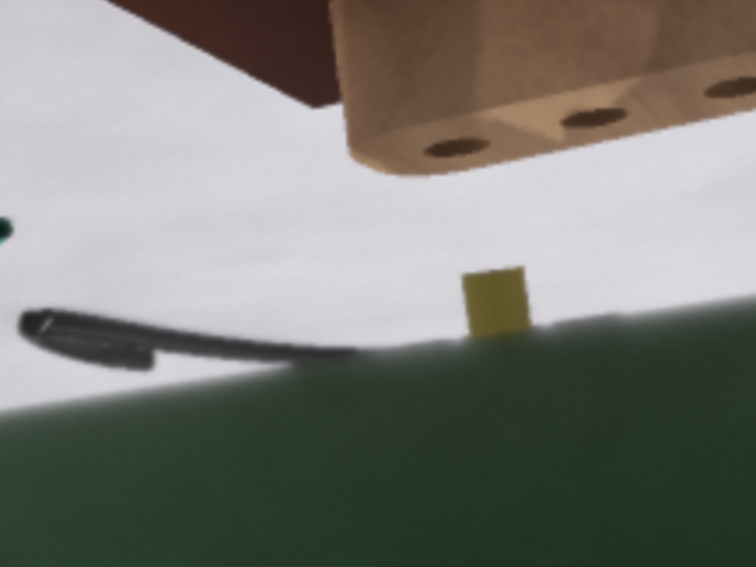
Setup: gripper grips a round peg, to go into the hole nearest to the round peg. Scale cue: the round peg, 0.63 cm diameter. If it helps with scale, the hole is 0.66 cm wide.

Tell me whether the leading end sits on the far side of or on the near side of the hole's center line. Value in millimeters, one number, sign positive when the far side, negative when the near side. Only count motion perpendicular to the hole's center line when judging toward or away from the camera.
1.7
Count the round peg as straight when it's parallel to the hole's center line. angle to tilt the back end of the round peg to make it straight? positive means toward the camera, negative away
+10°
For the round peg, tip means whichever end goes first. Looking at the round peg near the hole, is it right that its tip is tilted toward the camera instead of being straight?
Yes
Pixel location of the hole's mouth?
(456, 147)
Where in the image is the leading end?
(492, 270)
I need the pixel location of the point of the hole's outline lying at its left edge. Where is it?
(423, 152)
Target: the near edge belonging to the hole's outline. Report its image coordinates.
(455, 139)
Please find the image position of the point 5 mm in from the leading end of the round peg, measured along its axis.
(499, 320)
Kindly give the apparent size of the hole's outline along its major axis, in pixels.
67
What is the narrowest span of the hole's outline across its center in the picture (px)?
17
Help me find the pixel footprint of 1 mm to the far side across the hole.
2.6
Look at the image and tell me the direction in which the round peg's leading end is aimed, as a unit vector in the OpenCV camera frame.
[-0.14, -0.99, -0.02]
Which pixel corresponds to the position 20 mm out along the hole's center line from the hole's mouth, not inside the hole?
(484, 348)
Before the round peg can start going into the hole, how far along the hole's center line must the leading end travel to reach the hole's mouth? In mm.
12.2 mm
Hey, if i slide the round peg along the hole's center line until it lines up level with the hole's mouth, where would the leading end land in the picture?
(475, 149)
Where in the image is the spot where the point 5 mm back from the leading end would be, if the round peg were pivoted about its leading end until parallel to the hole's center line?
(499, 320)
